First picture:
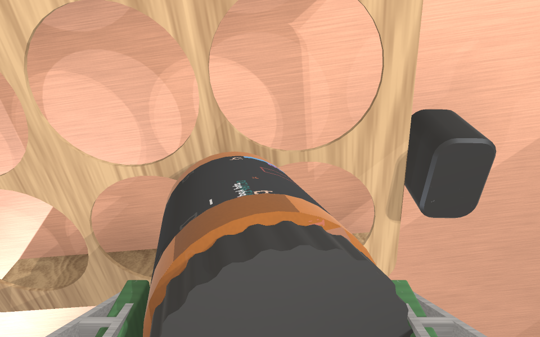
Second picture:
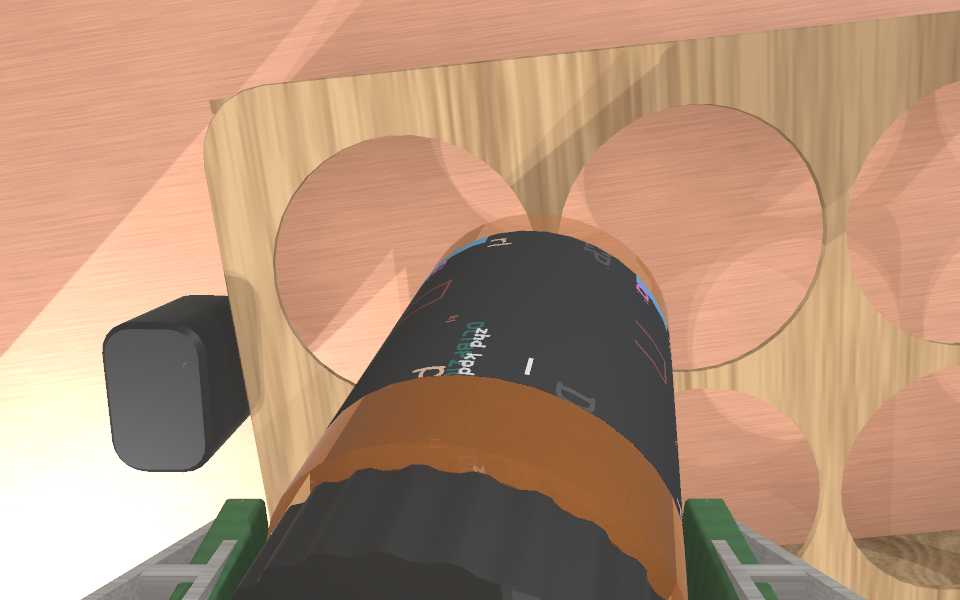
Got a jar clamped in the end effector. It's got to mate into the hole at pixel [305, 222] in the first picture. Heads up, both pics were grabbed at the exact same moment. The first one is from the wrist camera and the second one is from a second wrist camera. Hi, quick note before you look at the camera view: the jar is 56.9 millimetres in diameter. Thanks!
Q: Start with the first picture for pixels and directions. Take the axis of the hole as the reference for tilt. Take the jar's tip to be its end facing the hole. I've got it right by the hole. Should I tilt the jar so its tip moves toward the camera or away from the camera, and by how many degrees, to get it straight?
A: Tip toward the camera, 17°
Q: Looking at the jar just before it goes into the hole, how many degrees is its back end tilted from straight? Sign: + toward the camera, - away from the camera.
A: +17°
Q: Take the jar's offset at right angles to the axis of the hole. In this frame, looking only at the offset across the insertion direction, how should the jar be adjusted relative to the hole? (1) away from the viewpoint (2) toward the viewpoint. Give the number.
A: 1
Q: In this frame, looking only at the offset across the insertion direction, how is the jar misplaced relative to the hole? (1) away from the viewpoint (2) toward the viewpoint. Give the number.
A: 2
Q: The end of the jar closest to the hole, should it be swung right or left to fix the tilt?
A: It should be swung right.
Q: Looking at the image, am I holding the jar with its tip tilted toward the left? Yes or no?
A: Yes
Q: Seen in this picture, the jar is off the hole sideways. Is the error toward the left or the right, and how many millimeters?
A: Toward the left, 32 mm
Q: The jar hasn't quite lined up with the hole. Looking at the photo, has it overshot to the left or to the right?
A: It has overshot to the left.
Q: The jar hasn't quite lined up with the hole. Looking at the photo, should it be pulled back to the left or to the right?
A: It should be pulled back to the right.
